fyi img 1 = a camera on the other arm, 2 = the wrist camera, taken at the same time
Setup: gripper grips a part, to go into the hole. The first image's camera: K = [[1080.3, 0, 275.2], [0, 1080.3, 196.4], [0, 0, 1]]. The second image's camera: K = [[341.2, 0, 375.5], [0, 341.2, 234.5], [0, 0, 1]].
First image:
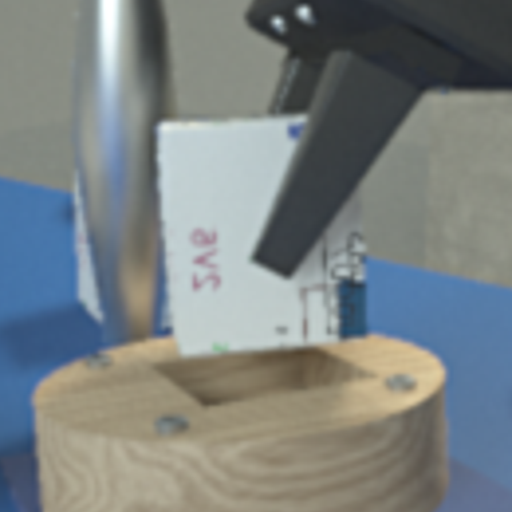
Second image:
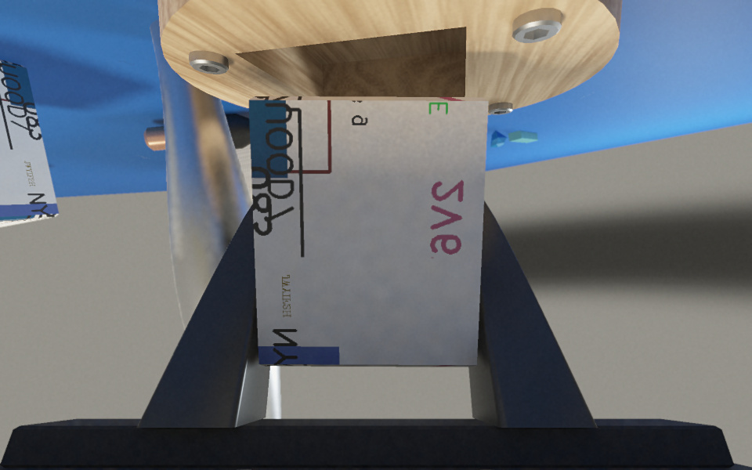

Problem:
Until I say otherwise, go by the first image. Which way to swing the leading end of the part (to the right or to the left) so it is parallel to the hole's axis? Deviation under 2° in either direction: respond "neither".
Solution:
neither
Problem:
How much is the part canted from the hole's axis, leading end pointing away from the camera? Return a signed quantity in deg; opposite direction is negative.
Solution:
0
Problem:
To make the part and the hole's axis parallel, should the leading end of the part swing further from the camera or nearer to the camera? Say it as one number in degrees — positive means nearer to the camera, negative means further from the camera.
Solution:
0
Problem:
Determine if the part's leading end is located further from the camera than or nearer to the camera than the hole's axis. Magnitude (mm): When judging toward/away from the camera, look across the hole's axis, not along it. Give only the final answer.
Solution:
Further, 0.5 mm
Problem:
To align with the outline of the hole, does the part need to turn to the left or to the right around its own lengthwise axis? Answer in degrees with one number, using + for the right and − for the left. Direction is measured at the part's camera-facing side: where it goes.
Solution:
14
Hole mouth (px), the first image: [258, 369]
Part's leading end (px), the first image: [261, 330]
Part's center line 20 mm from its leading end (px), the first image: [257, 246]
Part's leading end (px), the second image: [370, 120]
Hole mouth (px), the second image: [371, 80]
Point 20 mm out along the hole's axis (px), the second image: [372, 167]
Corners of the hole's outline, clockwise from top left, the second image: [234, 53], [466, 26], [465, 98], [323, 107]
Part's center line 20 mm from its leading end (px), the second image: [370, 207]
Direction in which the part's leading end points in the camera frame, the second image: [0.00, -0.99, -0.12]
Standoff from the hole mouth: 9.4 mm
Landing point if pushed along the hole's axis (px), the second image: [370, 78]
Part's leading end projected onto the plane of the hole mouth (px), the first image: [264, 368]
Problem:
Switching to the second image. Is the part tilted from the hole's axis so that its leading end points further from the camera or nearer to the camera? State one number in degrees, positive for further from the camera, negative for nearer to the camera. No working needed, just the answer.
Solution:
0
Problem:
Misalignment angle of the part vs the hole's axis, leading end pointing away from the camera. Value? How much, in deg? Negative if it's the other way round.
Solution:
0
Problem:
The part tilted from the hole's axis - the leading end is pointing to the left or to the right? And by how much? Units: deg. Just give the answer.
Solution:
0°
